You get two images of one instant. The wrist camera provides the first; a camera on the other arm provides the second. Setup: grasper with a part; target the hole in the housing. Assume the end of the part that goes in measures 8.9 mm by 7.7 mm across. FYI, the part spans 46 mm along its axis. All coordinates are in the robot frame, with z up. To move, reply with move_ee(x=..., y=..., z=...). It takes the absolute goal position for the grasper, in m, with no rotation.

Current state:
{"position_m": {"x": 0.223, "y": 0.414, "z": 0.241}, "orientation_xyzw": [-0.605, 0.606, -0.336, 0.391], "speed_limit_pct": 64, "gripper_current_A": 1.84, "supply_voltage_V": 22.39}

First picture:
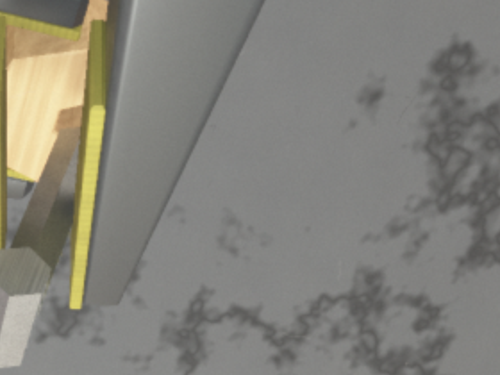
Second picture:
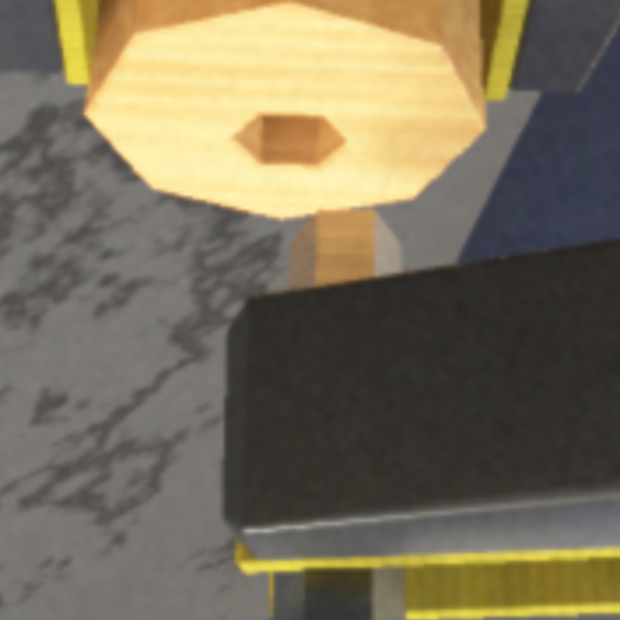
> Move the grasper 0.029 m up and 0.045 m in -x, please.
move_ee(x=0.178, y=0.414, z=0.270)
